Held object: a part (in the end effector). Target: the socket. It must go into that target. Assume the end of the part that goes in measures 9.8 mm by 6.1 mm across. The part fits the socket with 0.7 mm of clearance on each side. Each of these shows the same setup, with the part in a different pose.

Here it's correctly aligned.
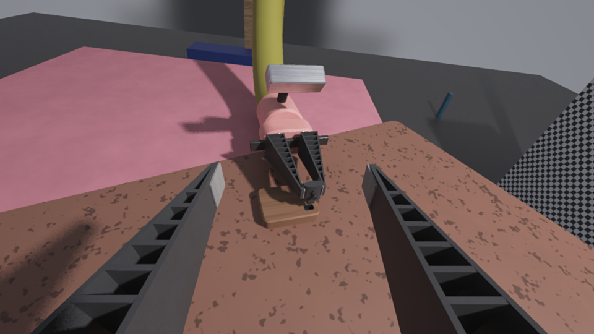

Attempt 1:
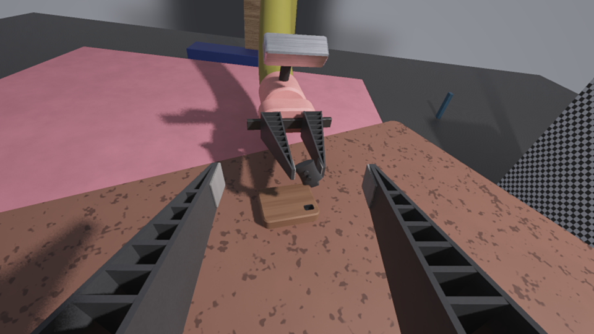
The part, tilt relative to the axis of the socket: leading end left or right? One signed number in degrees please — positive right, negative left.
+32
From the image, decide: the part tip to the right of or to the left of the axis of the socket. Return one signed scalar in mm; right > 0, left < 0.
+1.3

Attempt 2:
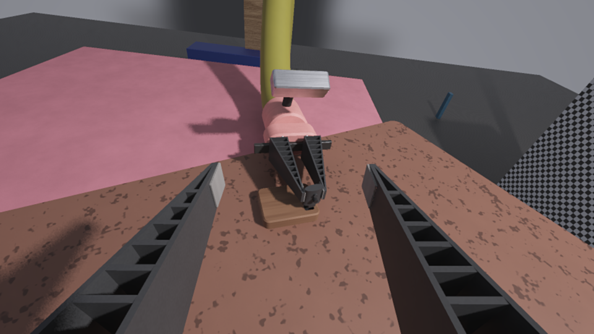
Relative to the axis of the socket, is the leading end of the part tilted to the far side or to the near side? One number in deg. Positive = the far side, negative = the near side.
+1
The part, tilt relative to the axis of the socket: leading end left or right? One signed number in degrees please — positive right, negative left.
0
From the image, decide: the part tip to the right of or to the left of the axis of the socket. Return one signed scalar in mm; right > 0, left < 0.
+1.6

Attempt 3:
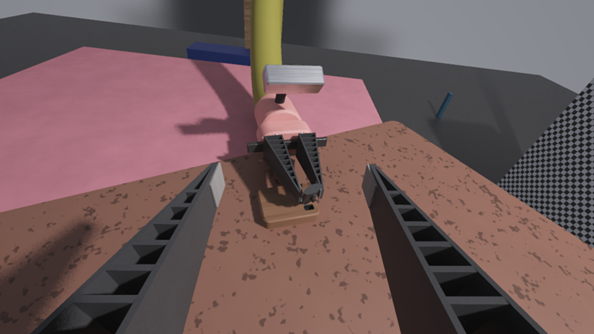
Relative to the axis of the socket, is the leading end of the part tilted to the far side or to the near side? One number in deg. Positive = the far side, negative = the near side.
+14
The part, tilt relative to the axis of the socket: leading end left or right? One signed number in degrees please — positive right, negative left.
-8
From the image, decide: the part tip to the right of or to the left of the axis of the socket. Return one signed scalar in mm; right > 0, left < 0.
-4.0

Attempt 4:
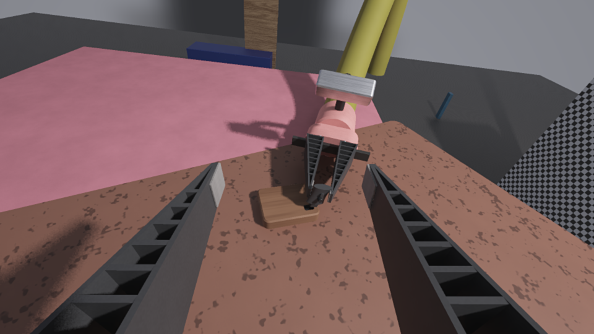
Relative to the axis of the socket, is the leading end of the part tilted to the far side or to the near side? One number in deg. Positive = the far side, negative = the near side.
-7
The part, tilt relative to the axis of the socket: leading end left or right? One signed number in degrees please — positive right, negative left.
-13
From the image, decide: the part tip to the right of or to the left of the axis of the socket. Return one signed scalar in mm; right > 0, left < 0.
+4.0

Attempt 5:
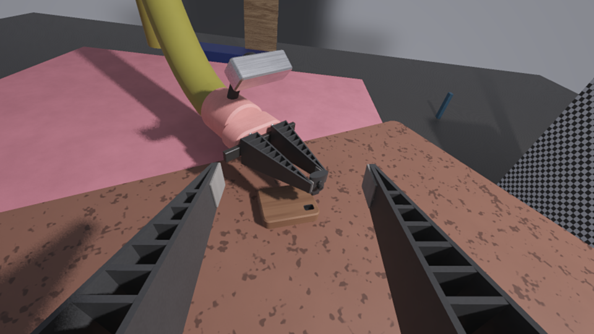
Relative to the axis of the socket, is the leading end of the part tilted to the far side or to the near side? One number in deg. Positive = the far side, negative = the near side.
+1
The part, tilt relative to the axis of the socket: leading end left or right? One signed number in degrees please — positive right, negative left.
-1
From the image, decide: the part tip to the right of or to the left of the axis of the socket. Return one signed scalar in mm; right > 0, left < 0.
+2.5

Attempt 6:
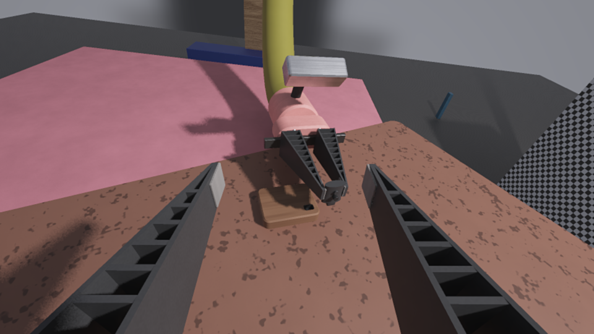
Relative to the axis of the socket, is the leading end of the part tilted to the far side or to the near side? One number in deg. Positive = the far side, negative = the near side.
0
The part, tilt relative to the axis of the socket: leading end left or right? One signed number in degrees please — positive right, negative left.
+1
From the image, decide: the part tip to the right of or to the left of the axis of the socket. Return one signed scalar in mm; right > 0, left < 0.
+21.9
